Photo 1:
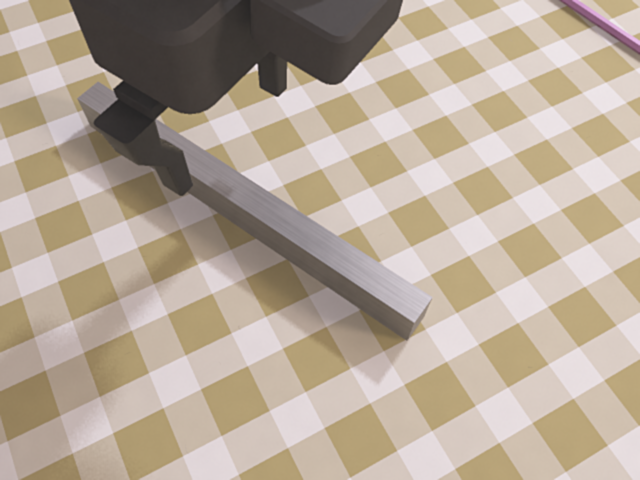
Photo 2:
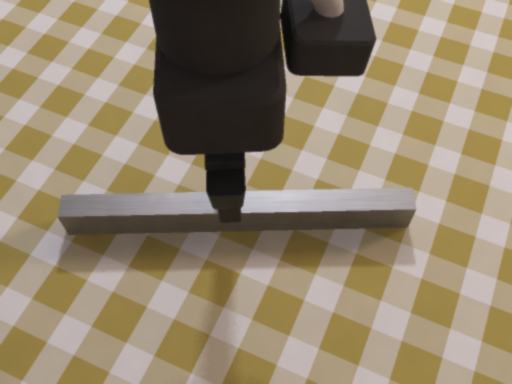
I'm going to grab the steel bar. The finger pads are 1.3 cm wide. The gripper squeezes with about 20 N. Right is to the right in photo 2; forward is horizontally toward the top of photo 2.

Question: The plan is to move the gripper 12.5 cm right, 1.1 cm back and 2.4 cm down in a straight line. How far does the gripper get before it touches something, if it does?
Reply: All the way
